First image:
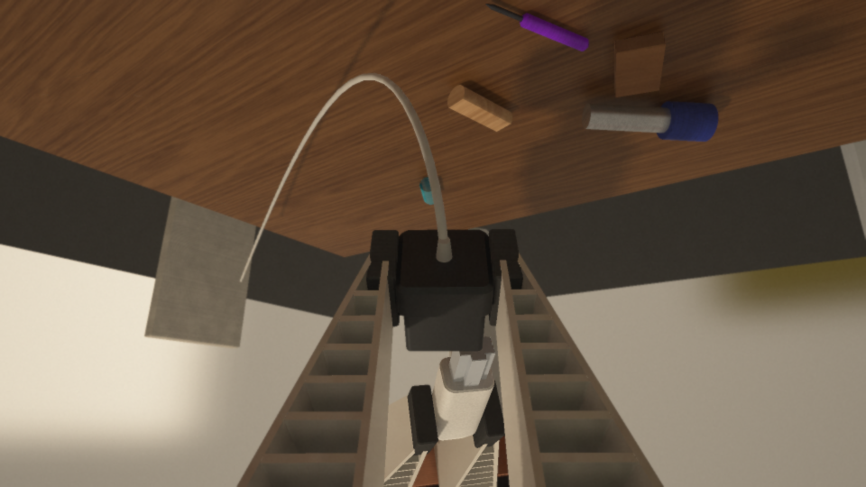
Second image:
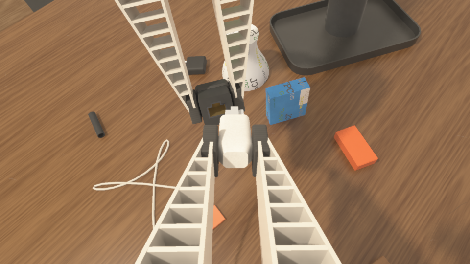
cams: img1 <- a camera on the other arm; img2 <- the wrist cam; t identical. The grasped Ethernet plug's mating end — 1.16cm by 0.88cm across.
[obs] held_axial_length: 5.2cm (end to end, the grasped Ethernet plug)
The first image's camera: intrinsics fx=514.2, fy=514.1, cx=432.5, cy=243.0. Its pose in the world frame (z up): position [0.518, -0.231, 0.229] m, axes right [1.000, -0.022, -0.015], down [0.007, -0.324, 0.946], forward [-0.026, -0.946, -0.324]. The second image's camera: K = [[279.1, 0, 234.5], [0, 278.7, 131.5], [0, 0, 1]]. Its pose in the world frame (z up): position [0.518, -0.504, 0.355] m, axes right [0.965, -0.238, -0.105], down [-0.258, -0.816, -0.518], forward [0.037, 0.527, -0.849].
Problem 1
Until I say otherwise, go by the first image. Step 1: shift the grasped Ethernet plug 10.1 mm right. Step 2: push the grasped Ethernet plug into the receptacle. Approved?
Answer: Not yet. That move goes the wrong way. Swing the grasped Ethernet plug's rear end 8° right, pivoting on its tip. Twist it 11° counterclockwise, as seen from its rear end. Move the grasped Ethernet plug 10.1 mm left. Then slide it straight in.
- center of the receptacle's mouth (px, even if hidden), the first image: (443, 321)
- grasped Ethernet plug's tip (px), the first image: (475, 345)
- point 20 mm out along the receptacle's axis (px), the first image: (443, 359)
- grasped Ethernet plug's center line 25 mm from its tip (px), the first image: (462, 388)
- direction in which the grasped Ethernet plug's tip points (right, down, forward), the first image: [0.14, -0.74, -0.66]
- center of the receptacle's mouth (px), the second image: (217, 110)
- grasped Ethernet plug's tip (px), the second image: (234, 113)
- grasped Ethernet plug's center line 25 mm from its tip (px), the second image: (234, 132)
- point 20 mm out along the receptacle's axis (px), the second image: (220, 123)
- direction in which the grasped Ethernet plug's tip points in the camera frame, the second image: [-0.01, -0.49, 0.87]
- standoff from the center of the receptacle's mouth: 11.8 mm
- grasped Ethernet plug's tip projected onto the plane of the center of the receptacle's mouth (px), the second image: (231, 106)
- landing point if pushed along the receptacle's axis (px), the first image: (477, 322)
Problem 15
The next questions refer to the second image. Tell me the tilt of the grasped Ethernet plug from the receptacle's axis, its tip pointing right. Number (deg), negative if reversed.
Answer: 8
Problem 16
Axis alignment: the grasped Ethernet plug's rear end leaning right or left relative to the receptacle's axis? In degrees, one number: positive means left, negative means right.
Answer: 8
